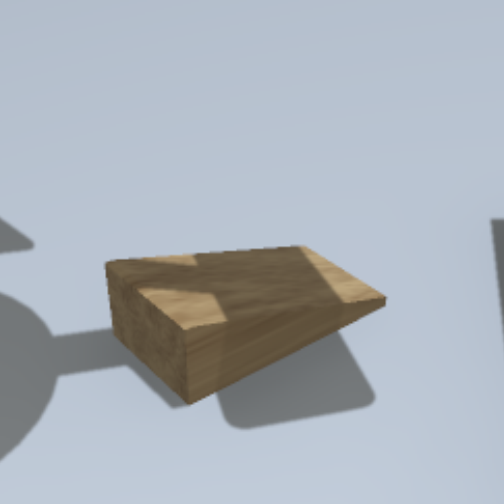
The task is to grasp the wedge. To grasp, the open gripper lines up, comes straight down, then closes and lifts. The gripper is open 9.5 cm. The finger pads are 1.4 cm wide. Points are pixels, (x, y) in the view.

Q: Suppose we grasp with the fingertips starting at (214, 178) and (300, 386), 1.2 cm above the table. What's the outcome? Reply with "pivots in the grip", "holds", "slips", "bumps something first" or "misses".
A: slips
